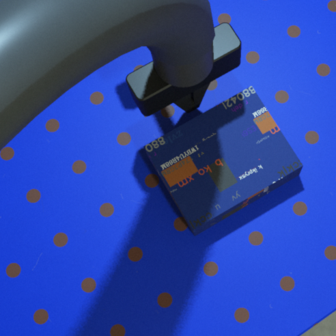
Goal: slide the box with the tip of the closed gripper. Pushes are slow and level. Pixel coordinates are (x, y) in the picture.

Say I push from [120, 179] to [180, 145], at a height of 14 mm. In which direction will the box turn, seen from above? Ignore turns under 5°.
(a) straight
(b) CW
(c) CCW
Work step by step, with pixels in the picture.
In the picture, it goes mostly right.
The center of mass is at [223, 161].
The push's line passes above the center of mass.
Pushing right, above the center of mass, turns it clockwise.
Answer: b
